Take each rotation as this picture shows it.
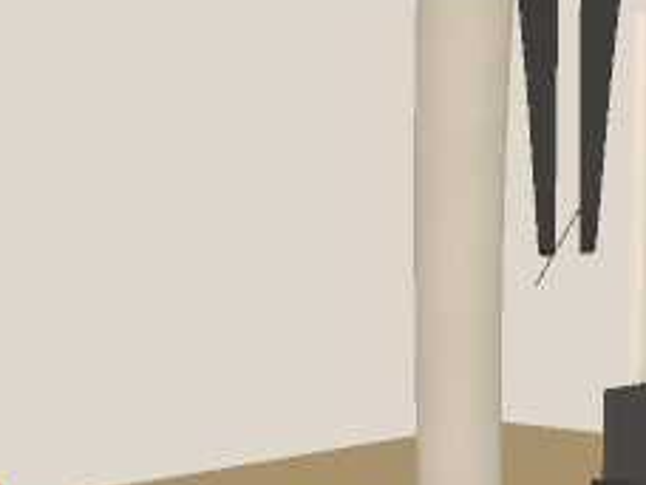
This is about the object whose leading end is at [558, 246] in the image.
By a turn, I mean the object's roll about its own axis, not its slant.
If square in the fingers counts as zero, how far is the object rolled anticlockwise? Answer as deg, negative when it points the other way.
-30
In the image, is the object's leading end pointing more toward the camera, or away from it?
Toward
